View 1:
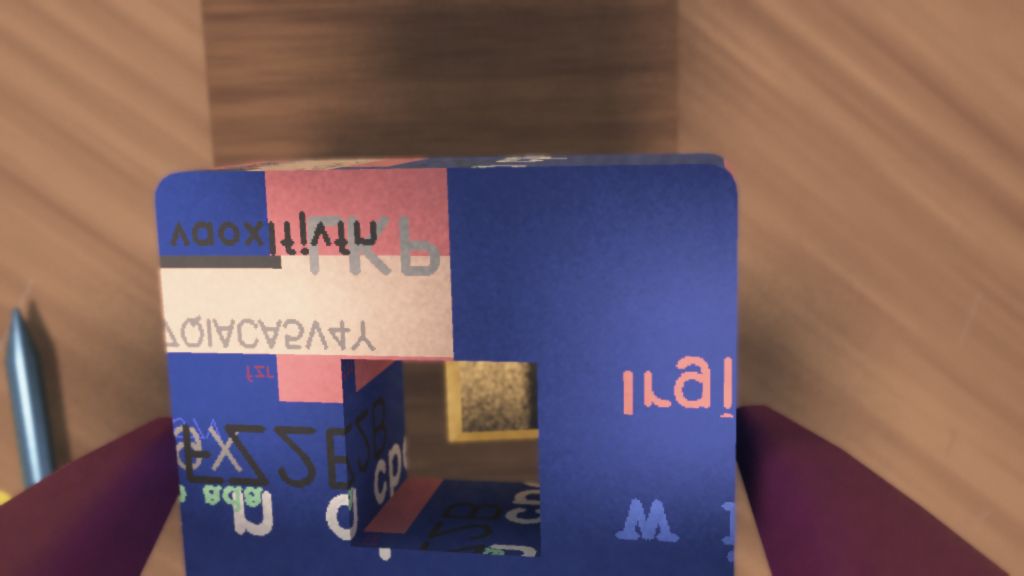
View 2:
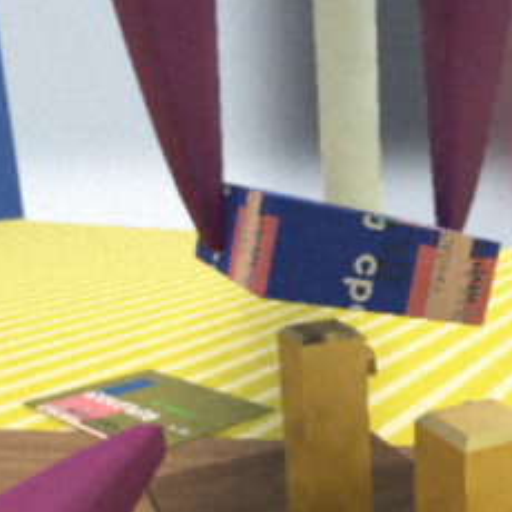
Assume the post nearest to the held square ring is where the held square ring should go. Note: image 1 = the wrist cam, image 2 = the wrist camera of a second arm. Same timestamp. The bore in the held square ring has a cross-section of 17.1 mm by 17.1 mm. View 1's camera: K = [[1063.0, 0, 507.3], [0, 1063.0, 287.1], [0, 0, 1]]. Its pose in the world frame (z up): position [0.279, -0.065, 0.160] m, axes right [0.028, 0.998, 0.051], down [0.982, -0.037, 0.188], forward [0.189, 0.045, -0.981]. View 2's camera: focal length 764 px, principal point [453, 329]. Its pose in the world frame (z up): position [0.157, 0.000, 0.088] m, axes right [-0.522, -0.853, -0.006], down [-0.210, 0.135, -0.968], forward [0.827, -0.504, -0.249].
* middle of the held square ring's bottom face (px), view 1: [484, 400]
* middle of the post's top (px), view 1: [514, 378]
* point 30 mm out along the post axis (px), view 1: [535, 478]
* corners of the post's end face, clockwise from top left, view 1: [458, 328], [566, 324], [568, 428], [462, 432]
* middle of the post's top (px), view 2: [320, 327]
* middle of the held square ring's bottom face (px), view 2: [333, 290]
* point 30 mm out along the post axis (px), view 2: [313, 188]
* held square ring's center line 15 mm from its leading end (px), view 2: [346, 222]
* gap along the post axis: 7.8 mm
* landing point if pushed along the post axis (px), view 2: [335, 325]
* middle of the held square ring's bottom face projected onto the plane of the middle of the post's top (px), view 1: [482, 379]
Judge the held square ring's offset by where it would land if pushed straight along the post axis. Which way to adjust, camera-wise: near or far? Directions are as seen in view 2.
Near.
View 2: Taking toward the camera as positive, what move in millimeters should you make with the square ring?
1.3 mm
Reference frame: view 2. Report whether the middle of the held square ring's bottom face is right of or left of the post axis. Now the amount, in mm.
right, 3.2 mm
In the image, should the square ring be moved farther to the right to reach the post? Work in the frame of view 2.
No
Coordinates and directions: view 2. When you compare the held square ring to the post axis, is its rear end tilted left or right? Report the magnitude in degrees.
right, 13°
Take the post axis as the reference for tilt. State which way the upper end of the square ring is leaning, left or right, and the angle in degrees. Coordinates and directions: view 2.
Right, 13 degrees
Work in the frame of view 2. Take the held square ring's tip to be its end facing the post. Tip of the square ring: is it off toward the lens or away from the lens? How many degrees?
Toward the lens, 4°
